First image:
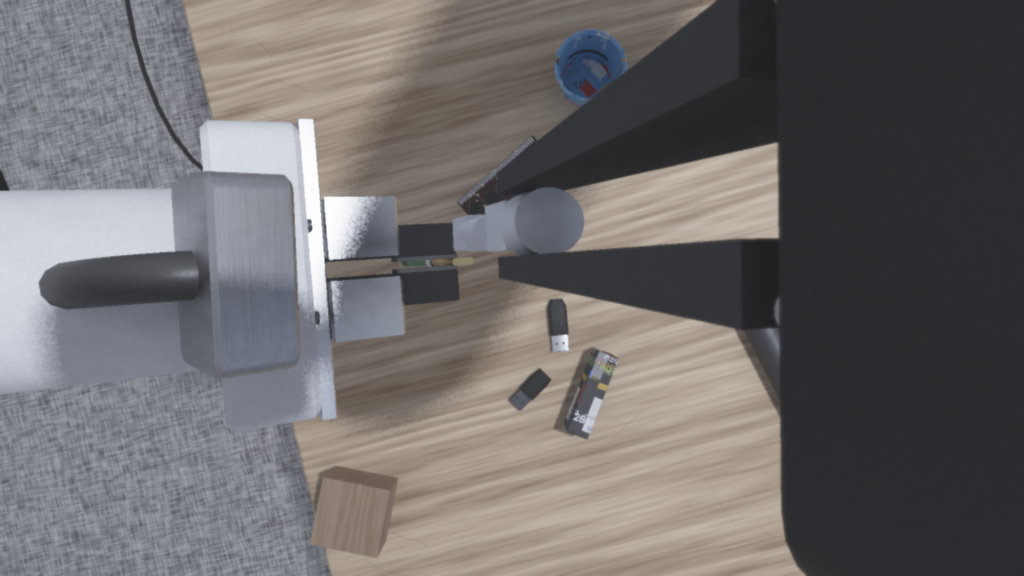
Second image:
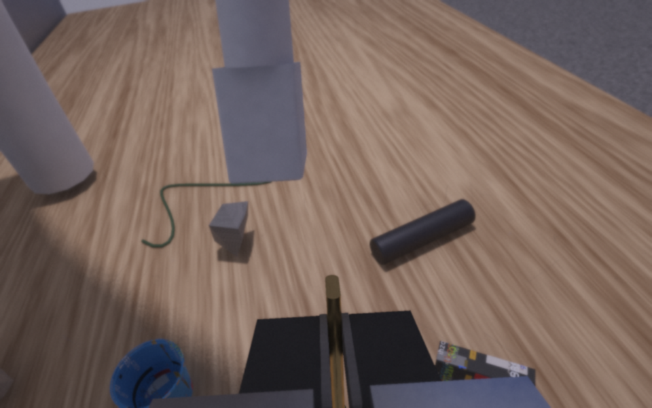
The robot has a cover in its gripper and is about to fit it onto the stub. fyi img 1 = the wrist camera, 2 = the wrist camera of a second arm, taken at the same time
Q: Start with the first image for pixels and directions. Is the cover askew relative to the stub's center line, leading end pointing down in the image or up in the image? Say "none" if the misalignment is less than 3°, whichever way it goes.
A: none

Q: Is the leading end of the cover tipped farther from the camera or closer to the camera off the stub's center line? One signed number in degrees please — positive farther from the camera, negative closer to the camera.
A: 0

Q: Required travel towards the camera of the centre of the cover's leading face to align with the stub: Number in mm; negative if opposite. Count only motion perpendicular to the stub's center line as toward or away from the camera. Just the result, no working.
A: -2

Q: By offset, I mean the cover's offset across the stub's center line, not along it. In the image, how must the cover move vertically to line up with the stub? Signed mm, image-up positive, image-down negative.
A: -10 mm

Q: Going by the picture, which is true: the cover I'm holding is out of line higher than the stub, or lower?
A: higher
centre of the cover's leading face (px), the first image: (476, 234)
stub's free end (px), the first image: (463, 261)
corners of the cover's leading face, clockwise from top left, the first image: (452, 218), (498, 218), (500, 249), (453, 251)
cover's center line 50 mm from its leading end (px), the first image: (527, 225)
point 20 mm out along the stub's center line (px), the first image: (477, 261)
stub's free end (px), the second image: (332, 286)
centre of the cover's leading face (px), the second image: (272, 167)
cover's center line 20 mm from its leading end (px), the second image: (259, 44)
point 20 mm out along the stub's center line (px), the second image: (328, 194)
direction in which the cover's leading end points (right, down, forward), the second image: [0.05, 0.93, 0.36]
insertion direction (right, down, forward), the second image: [0.04, 0.93, 0.36]
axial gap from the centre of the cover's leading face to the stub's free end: 26 mm
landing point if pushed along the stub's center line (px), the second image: (284, 293)
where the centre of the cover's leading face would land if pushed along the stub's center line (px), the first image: (457, 237)
